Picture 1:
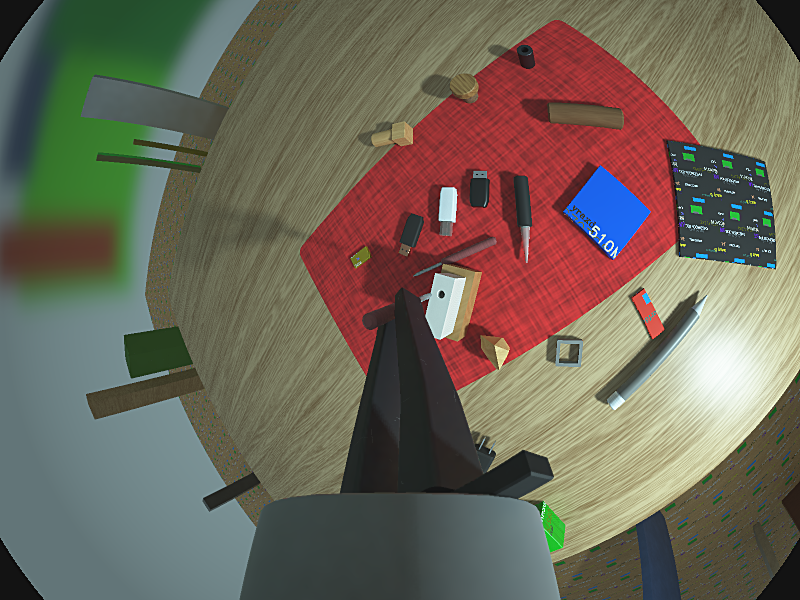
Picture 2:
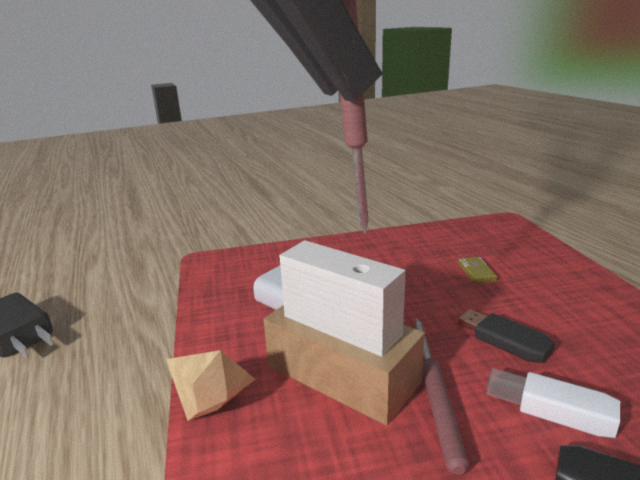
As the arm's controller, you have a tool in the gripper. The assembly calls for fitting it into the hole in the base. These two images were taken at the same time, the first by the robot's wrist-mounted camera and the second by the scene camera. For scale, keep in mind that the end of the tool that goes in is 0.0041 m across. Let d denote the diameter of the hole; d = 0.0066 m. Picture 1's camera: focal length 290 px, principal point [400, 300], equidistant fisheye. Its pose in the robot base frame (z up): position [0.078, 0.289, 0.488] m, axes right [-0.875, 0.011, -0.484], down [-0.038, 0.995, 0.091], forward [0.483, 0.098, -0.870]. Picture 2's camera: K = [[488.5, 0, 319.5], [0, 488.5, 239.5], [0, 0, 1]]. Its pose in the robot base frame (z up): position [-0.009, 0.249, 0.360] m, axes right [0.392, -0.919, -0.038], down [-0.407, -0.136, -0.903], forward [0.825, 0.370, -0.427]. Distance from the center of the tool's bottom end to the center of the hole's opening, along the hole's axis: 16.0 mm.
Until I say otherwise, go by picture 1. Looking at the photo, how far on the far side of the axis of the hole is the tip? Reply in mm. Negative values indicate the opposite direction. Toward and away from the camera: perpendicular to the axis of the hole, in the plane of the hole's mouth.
1
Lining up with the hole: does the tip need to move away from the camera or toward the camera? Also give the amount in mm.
1 mm toward
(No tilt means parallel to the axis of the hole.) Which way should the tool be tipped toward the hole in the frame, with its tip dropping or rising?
dropping
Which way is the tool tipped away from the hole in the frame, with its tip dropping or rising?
rising
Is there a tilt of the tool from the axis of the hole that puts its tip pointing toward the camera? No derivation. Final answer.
No
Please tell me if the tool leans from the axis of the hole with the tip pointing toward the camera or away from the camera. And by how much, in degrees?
3 degrees away
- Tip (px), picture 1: [431, 294]
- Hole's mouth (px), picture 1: [440, 294]
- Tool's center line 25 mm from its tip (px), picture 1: [421, 299]
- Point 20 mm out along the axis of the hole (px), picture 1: [431, 296]
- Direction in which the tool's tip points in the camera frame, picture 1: [0.42, -0.16, 0.90]
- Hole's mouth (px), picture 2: [361, 268]
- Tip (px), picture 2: [364, 233]
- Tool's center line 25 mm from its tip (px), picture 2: [359, 177]
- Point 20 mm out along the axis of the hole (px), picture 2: [360, 226]
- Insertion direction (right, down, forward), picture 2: [0.04, 0.90, 0.43]
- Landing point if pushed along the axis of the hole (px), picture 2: [364, 267]
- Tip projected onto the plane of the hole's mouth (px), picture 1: [439, 292]
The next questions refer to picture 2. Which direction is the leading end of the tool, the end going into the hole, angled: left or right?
right
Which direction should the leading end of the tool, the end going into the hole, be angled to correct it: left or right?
left
